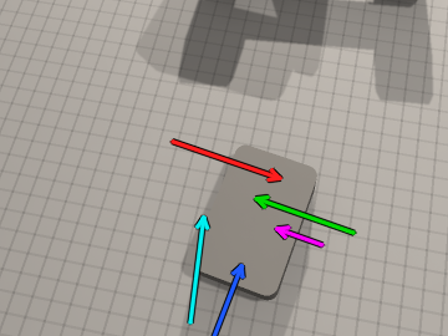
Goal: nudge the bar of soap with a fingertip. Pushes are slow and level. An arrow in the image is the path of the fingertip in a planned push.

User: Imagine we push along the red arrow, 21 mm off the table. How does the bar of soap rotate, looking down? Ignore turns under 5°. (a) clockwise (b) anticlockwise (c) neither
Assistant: a
